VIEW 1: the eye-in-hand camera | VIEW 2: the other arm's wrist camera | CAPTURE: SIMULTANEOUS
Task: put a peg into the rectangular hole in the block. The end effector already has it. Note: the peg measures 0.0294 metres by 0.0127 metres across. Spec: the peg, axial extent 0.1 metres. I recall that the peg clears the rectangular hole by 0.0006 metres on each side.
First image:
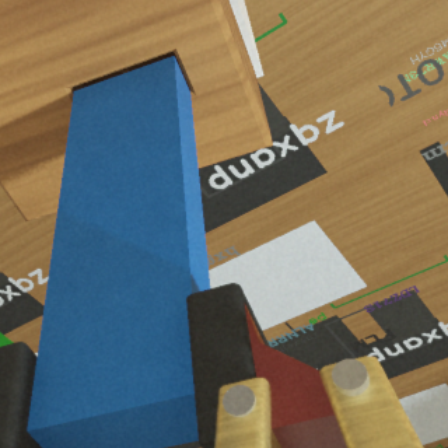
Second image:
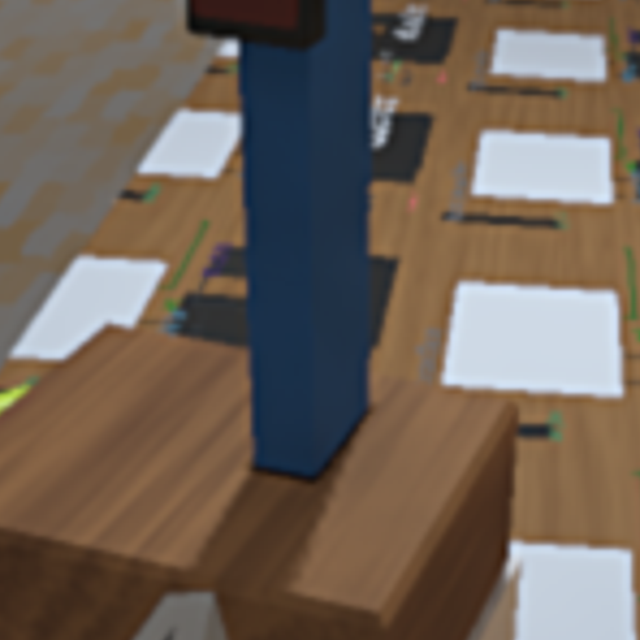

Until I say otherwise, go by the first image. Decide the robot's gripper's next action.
It's lined up and straight, so guide it straight in.
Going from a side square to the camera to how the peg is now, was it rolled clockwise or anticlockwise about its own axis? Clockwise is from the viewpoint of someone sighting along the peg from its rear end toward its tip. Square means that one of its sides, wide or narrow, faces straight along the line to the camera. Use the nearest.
anticlockwise
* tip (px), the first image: (132, 92)
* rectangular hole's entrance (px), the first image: (130, 91)
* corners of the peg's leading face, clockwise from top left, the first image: (73, 91), (174, 55), (190, 93), (93, 126)
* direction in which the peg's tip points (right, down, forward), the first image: [0.02, -0.62, 0.79]
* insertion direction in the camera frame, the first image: [0.01, -0.62, 0.78]
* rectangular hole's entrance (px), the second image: (311, 435)
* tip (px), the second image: (313, 434)
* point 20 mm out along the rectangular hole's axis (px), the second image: (310, 346)
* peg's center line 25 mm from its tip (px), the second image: (311, 321)
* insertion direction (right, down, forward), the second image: [-0.06, 0.87, 0.49]
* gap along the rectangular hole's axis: 0 mm
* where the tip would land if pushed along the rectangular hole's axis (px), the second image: (313, 435)
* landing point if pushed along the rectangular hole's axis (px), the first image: (132, 91)
